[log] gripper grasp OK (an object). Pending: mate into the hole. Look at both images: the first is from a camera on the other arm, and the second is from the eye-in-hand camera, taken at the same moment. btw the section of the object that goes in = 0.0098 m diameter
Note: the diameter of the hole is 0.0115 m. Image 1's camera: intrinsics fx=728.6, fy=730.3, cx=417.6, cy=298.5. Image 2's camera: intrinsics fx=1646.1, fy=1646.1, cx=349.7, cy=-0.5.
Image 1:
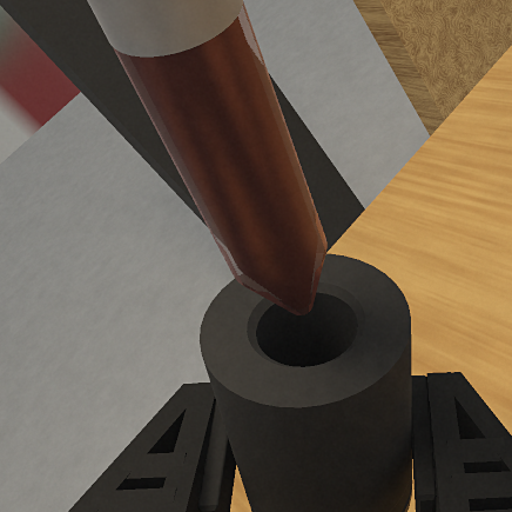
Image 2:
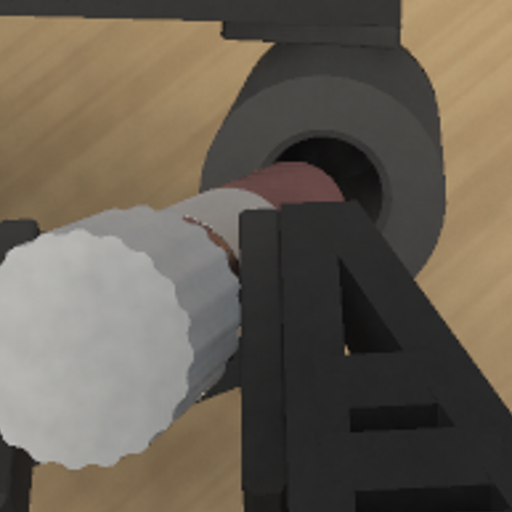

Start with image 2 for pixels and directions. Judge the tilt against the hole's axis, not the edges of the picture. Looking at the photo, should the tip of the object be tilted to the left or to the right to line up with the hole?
To the left.

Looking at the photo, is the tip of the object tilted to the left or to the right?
To the right.

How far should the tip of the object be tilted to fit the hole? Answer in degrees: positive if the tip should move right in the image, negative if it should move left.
-6°

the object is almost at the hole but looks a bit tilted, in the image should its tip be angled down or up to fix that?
its tip should be angled up.

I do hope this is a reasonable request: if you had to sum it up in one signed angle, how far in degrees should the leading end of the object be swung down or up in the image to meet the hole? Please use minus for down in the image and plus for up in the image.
+9°

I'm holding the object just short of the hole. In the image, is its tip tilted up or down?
Down

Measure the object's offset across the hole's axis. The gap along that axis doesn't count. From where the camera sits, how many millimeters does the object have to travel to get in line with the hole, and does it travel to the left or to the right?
1.1 mm, to the right
